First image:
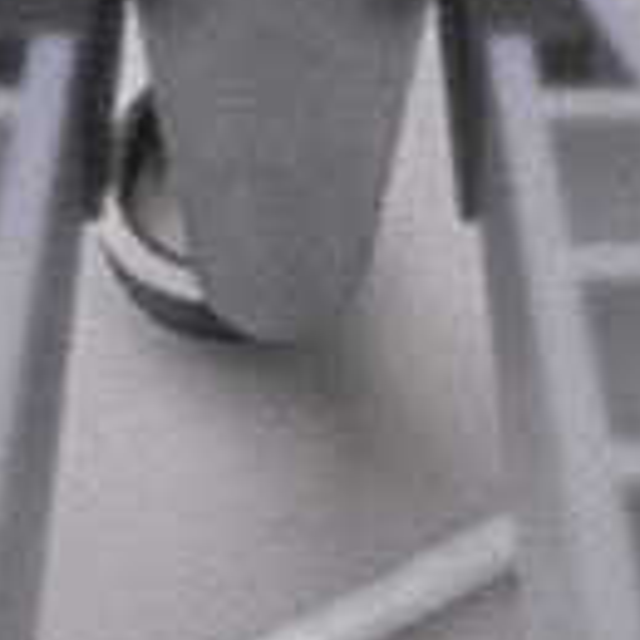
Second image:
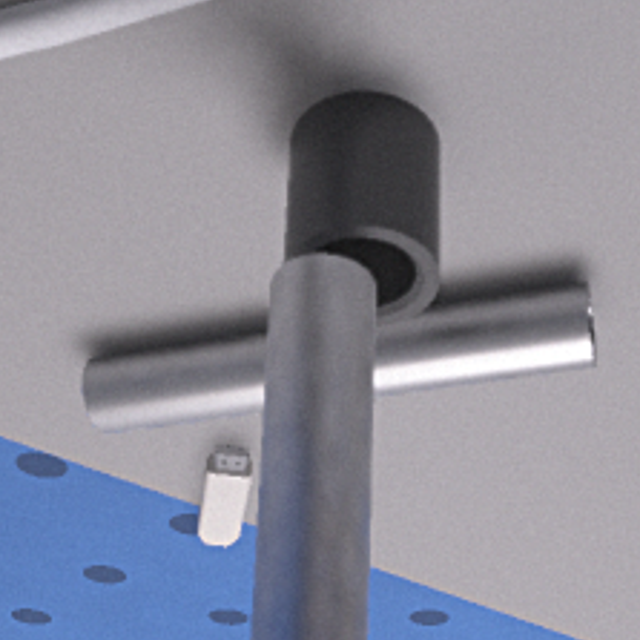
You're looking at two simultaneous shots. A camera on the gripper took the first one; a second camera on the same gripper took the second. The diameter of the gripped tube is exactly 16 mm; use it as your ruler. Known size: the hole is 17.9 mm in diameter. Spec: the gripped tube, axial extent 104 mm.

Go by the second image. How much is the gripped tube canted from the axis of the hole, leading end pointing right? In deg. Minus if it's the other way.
0
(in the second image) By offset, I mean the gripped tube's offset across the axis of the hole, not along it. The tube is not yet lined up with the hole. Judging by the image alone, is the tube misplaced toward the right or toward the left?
Toward the left
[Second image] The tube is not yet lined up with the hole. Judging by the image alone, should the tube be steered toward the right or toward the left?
Toward the right
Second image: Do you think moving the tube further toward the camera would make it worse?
Yes
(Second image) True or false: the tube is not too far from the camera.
True
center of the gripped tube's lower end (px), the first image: [281, 248]
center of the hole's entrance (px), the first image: [216, 164]
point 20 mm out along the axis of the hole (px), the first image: [210, 111]
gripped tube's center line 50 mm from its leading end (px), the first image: [281, 104]
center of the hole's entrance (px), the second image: [361, 279]
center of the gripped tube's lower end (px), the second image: [323, 289]
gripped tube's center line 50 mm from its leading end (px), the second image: [311, 593]
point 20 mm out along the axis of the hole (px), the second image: [358, 387]
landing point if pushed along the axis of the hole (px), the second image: [325, 237]
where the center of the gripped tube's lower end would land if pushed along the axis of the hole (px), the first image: [281, 267]
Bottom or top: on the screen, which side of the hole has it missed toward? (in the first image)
bottom
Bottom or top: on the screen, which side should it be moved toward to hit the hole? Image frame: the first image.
top
